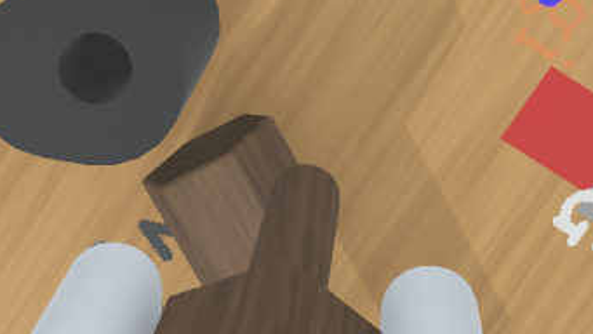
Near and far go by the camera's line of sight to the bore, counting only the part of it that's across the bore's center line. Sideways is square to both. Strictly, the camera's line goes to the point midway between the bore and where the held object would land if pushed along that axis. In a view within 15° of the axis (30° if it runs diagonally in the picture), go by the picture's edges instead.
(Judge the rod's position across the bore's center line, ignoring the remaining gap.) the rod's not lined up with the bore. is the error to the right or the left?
to the right
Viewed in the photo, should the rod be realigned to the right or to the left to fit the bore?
Left
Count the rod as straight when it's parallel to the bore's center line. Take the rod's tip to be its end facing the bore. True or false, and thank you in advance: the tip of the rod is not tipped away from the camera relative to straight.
True
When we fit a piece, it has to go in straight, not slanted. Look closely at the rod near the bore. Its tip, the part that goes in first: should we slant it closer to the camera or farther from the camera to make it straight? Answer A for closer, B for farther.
B
